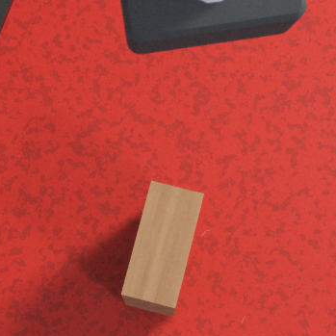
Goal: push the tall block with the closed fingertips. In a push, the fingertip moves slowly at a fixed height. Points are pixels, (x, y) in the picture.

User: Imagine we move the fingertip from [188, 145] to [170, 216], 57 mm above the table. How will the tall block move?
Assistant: It slides along with almost no turn.
